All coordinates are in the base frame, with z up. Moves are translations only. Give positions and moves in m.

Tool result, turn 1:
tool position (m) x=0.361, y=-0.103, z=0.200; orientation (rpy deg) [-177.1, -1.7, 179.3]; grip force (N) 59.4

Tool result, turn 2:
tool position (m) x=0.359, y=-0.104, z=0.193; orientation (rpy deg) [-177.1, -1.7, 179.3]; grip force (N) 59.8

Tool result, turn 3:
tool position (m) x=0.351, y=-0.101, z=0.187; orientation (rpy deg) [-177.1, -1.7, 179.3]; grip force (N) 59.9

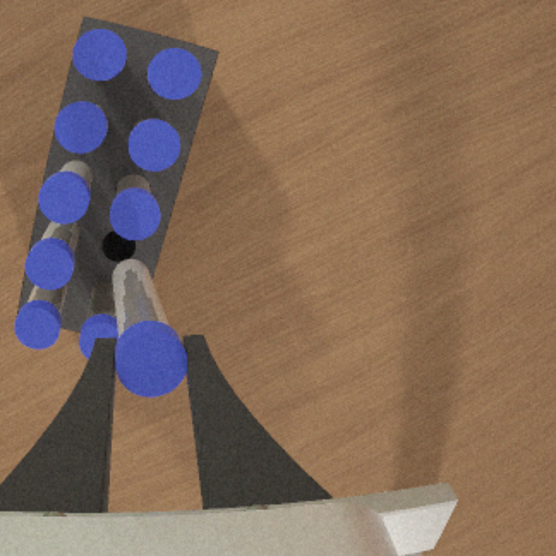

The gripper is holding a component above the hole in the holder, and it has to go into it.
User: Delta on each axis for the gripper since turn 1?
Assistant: x=-0.010, y=0.002, z=-0.013

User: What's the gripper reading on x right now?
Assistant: 0.351 m

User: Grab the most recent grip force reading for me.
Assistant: 59.9 N

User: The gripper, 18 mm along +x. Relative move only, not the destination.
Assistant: x=0.018, y=0.000, z=0.000
